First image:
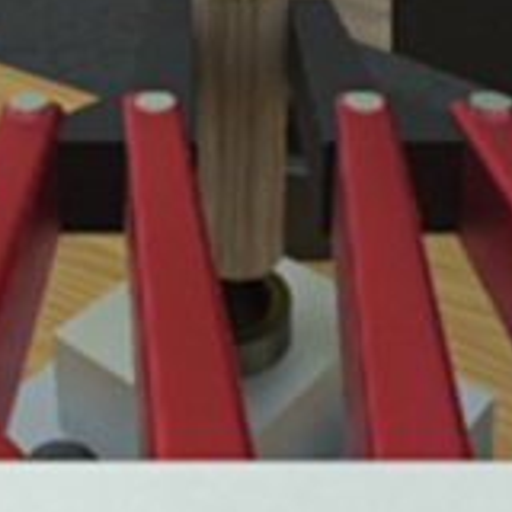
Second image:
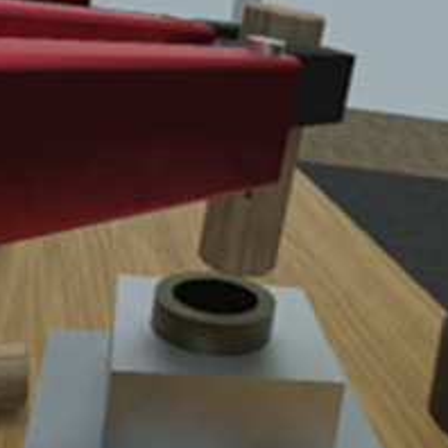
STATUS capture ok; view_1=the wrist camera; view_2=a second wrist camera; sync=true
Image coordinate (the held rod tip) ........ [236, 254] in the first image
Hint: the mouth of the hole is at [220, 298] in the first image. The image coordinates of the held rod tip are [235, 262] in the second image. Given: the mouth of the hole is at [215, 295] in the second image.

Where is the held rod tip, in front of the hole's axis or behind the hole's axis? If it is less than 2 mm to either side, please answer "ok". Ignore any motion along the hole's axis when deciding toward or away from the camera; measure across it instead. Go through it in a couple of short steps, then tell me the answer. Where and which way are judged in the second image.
The second image: tip at [235, 262], hole at [215, 295]
The first image: tip at [236, 254], hole at [220, 298]
Let g be the gap along the axis, d the offset away from the second image's camera, and s the offset to the right in the second image
s ≈ 2.8 mm
In the second image it looks 6.4 mm out along the axis: 0.92 g + 0.39 d = 6.4
In the first image it looks 2.8 mm across the axis (right is positive): -0.64 d + 0.77 s = 2.8
Solving: g = 7.4 mm, d = -1.0 mm
So: ok
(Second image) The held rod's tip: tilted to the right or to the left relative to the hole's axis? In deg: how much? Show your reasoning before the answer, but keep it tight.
Tip at [235, 262]
30 mm back along its center line: [267, 105]
If it were straight, that would be at [259, 104]
The difference has a component of 7.9 px to the right
At about 5.52 px/mm, that's 7.9 / 5.52 = 1.4 mm
Its back end leans asin(1.4 / 30) = 3° that way, so its tip points to the left
So: left, 3 degrees
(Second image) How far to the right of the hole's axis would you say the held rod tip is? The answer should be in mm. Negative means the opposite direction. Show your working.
Tip at [235, 262], hole at [215, 295]
Gap along the axis ≈ 7.4 mm
Pushed straight in, it lands at [230, 299]
Its miss has a component of 14.7 px to the right
Scale that way ≈ 5.36 px/mm
Offset = 14.7 / 5.36 = 2.7 mm
So: 2.7
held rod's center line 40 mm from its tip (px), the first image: [239, 20]
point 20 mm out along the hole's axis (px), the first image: [216, 188]
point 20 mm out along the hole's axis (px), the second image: [230, 192]
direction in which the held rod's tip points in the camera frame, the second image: [-0.20, 0.97, 0.11]
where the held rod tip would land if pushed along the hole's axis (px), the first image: [237, 294]
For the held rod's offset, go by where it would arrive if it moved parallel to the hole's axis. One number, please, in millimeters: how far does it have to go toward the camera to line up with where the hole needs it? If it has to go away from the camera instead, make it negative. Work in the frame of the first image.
+1.0 mm
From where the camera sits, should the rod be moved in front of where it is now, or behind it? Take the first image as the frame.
in front
